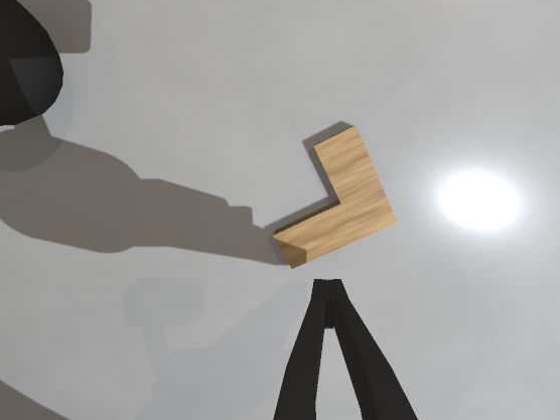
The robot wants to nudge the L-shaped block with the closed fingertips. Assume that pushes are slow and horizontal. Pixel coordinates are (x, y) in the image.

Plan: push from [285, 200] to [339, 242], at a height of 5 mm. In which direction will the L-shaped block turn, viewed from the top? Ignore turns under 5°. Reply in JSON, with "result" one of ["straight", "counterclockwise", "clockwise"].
{"result": "counterclockwise"}
